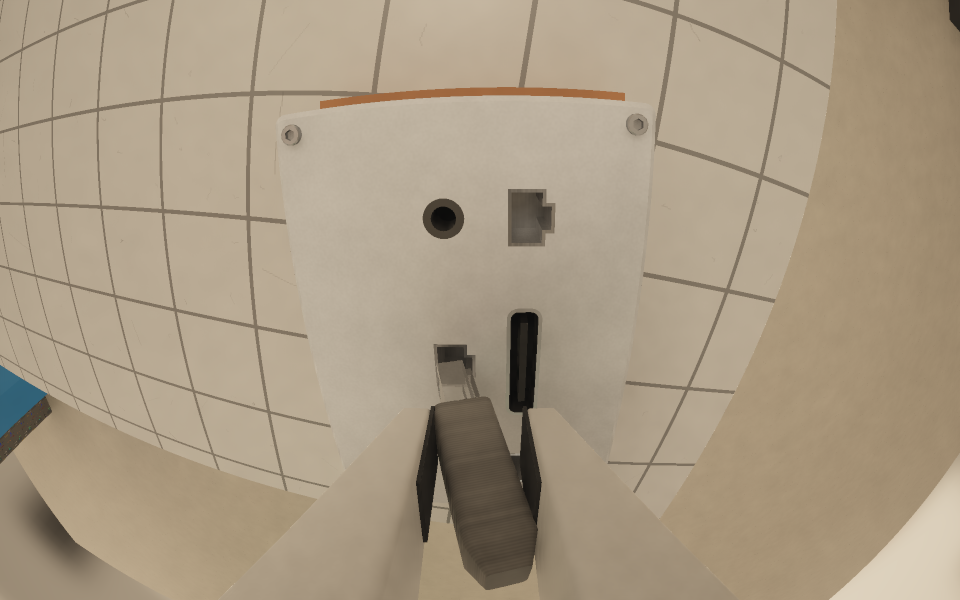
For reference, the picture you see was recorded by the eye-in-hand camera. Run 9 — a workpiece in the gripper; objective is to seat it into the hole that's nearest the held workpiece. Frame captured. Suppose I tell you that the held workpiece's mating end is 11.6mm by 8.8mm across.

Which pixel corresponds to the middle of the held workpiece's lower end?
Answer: (449, 377)
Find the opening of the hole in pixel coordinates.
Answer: (451, 366)
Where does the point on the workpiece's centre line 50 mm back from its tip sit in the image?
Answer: (501, 557)
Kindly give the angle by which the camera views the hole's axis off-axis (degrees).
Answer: 34°
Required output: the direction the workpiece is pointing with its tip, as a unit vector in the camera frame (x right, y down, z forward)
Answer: [-0.23, -0.54, 0.81]
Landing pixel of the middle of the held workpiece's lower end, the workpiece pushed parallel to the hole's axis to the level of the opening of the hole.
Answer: (452, 362)
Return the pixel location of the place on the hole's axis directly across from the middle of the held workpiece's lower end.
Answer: (448, 381)
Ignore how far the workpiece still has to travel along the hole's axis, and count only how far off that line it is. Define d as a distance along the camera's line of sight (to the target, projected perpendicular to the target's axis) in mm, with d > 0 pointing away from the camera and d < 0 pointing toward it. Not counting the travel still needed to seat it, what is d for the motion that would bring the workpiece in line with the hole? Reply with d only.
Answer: 1.1
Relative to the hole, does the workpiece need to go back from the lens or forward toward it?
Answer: Back from the lens, 1.1 mm.
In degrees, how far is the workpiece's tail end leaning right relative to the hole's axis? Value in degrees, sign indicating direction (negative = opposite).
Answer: 17
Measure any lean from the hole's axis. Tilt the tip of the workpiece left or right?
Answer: Right
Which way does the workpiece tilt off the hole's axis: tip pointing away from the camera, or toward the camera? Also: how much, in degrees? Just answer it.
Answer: toward, 7°
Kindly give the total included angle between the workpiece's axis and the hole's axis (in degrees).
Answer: 18°
